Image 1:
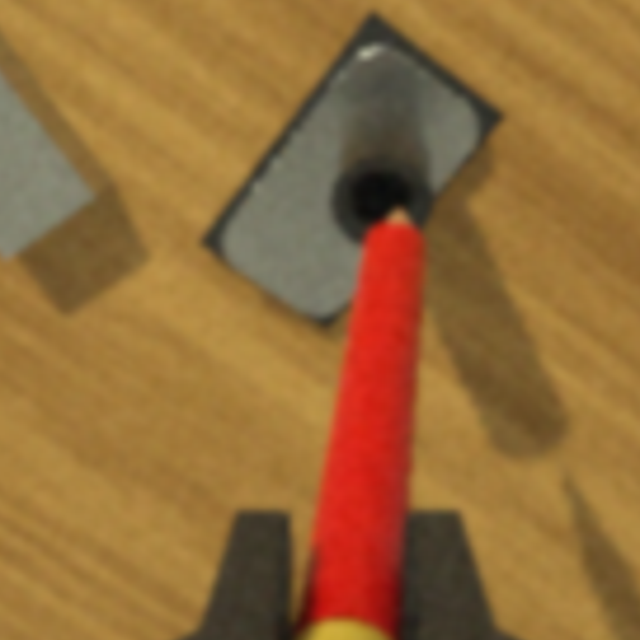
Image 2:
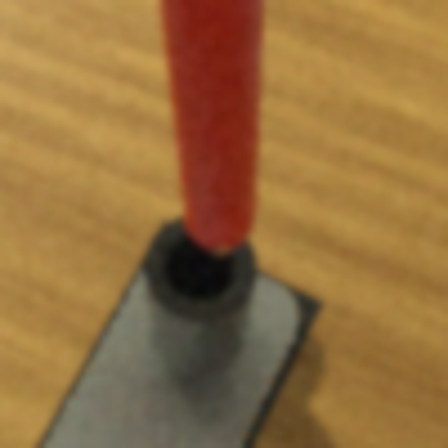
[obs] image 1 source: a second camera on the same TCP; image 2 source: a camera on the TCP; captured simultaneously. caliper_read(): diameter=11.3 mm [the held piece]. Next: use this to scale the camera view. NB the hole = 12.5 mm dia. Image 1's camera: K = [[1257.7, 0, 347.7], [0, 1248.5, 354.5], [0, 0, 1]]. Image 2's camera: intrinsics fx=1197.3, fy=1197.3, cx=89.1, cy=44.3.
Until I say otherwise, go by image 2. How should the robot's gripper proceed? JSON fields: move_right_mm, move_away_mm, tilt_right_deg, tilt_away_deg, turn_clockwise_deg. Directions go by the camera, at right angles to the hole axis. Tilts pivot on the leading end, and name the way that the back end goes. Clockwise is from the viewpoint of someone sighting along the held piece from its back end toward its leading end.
{"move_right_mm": -3.4, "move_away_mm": -1.1, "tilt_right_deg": 2, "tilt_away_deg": 0, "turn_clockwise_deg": 0}
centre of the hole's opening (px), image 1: (381, 203)
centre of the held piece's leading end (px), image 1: (399, 212)
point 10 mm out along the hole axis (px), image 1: (380, 222)
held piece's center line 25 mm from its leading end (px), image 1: (393, 262)
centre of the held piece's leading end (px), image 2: (221, 253)
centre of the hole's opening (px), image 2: (200, 266)
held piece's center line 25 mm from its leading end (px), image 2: (219, 203)
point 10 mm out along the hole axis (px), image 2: (201, 248)
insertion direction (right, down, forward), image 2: [0.07, 0.46, 0.88]
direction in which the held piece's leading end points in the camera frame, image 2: [0.11, 0.46, 0.88]
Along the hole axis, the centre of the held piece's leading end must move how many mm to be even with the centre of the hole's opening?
Hard to tell from this far: roughly 0 to 18 mm. A closer look would help.
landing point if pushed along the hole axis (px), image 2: (220, 262)
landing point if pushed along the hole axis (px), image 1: (399, 202)
